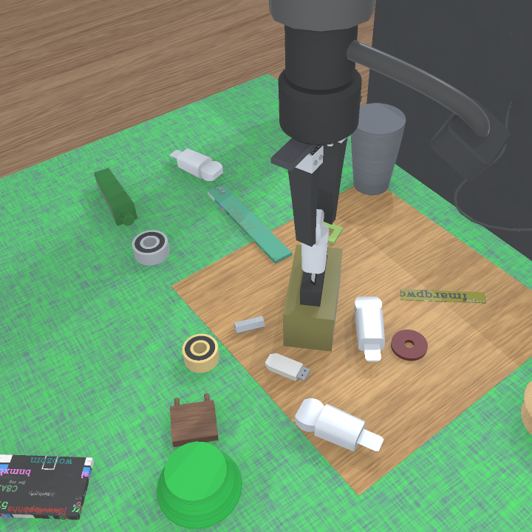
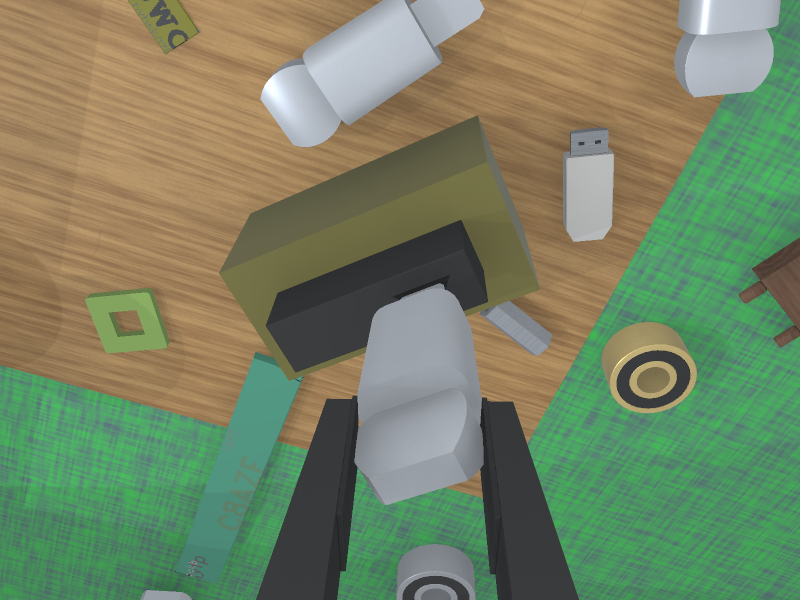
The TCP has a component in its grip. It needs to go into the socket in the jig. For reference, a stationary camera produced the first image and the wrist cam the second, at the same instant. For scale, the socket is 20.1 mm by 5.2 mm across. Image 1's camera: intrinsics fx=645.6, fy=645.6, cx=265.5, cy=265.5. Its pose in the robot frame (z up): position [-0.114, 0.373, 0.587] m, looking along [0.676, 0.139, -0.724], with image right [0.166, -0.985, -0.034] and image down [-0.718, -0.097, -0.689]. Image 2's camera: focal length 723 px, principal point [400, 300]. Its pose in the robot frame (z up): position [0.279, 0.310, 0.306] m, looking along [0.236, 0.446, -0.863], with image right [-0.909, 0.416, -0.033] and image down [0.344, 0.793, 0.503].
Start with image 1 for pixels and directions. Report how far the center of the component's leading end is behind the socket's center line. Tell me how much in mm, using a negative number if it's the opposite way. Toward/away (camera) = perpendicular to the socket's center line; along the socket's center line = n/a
0.6
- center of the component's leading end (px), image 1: [313, 277]
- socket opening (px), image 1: [313, 278]
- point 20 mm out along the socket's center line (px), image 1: [314, 264]
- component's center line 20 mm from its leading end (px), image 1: [314, 263]
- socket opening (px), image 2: [424, 292]
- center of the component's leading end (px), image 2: [422, 293]
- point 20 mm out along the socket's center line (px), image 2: [423, 325]
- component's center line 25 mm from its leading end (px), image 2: [421, 336]
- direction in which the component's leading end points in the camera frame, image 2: [0.04, -0.50, 0.86]
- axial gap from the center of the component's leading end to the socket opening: 0.2 mm
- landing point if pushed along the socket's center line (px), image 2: [422, 293]
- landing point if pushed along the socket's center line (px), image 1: [313, 277]
